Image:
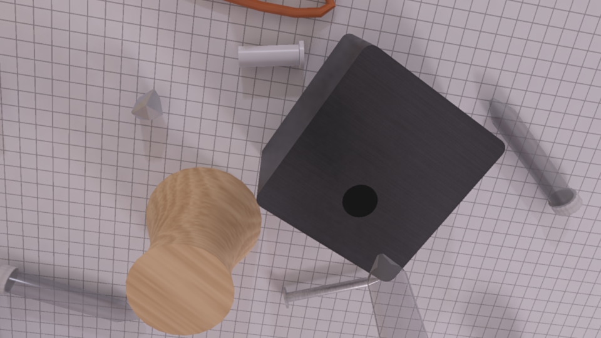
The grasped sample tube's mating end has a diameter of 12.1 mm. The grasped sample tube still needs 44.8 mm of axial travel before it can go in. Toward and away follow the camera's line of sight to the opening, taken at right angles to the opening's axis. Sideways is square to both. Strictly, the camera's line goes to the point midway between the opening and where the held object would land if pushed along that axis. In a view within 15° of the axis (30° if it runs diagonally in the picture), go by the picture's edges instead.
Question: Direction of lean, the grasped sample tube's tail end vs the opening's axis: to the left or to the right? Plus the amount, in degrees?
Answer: Left, 4 degrees
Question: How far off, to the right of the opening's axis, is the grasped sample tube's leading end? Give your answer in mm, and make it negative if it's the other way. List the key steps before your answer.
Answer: Tip at x=381, y=257, opening at x=360, y=201
Gap along the axis ≈ 44.8 mm
Pushed straight in, it lands at x=358, y=200
Its miss has a component of 0.8 px to the left
Scale that way ≈ 2.47 px/mm
Offset = 0.8 / 2.47 = 0.3 mm
Answer: -0.3
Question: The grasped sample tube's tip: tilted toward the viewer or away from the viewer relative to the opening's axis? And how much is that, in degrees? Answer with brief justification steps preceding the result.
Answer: If it were straight, the grasped sample tube would be seen about 33° from end-on
It's seen about 39° from end-on
Its tail end leans 39 - 33 = 6° away from the viewer, so its tip points toward the viewer
Answer: Toward, 6 degrees
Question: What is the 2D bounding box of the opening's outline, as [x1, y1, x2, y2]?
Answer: [342, 184, 377, 217]
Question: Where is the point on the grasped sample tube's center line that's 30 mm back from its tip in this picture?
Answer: x=401, y=329
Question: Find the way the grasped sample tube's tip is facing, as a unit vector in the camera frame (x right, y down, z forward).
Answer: [-0.02, -0.45, 0.89]
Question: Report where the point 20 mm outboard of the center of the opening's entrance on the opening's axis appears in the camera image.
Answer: x=368, y=223
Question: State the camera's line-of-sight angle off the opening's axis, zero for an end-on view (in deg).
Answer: 26 degrees
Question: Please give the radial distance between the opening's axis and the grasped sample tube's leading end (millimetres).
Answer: 0.8 mm
